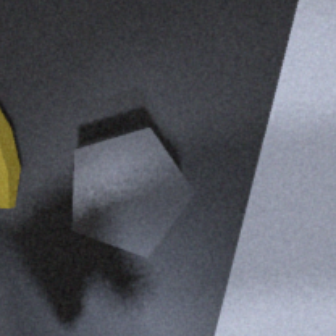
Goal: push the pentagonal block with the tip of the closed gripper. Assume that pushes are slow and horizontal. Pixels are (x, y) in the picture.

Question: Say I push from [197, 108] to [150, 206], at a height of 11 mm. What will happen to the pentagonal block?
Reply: It slides, and turns clockwise by about 30° (seen from above).
